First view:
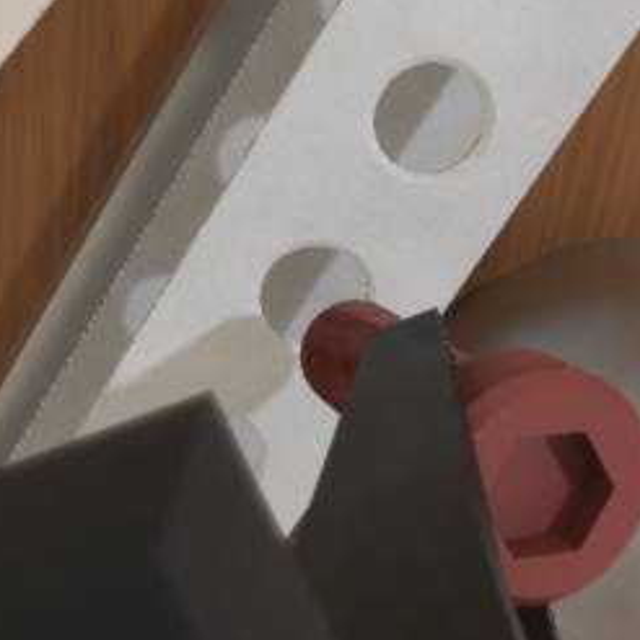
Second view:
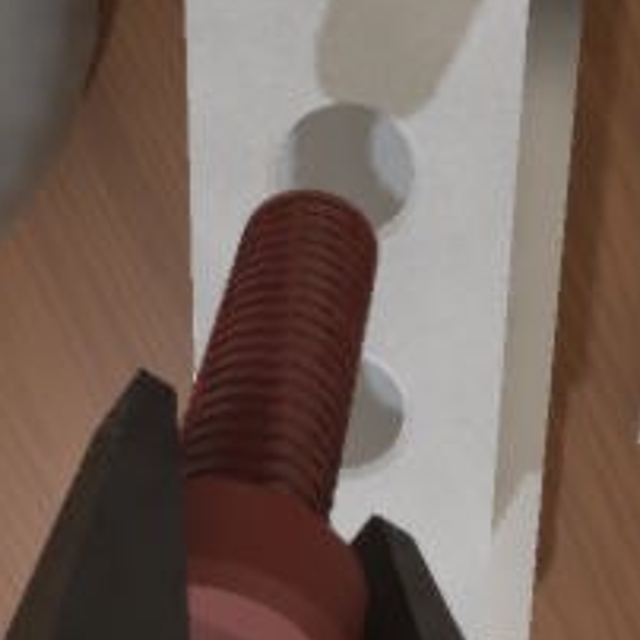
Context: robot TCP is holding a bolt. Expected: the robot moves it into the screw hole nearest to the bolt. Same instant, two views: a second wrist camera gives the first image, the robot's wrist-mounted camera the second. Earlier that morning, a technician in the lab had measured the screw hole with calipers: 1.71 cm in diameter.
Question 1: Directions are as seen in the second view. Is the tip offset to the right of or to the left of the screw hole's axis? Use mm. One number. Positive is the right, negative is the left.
-0.8
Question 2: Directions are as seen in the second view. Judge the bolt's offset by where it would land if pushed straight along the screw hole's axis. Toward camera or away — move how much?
2.3 mm toward the camera.
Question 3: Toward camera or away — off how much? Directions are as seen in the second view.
2.3 mm away from the camera.
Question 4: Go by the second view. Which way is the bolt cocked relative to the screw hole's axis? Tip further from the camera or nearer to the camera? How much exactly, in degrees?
14° nearer
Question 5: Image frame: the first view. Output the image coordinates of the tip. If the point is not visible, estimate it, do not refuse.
(351,352)
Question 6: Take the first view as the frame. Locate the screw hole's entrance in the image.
(314,299)
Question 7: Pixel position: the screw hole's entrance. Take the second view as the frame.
(344,173)
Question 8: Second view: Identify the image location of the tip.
(310,246)
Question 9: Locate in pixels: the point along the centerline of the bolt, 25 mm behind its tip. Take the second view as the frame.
(275,386)
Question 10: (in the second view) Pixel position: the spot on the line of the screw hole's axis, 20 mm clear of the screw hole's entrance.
(325,225)
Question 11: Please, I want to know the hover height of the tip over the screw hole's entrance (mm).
21.5
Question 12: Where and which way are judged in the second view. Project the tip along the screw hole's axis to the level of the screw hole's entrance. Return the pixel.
(331,189)
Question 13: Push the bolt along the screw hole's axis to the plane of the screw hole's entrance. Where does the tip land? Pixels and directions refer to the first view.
(329,293)
